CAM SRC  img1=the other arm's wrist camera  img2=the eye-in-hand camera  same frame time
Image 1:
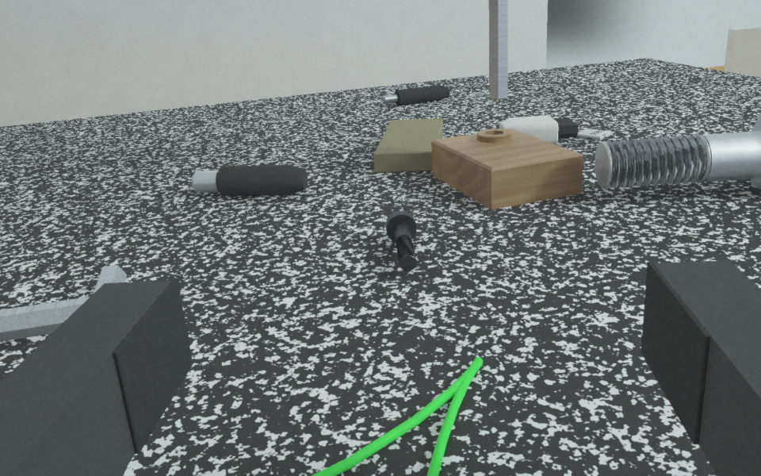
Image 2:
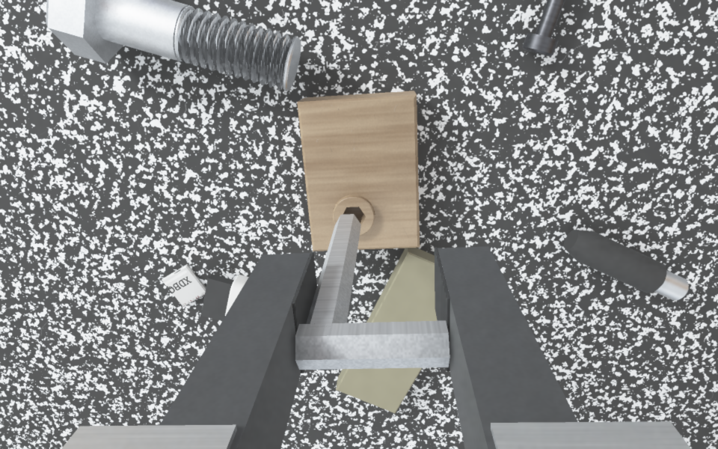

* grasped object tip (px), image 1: (498, 98)
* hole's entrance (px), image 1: (494, 132)
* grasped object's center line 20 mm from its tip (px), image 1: (498, 53)
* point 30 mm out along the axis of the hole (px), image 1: (494, 67)
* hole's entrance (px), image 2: (353, 217)
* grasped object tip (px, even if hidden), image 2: (348, 224)
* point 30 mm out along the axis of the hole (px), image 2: (347, 246)
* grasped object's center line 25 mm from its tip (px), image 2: (342, 252)
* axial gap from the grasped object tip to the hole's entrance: 16.5 mm
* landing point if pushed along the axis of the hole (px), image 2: (351, 210)
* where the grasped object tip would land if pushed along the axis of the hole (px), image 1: (498, 133)

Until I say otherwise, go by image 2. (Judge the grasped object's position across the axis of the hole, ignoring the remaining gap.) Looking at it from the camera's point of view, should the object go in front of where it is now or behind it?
behind

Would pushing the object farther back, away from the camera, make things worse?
No
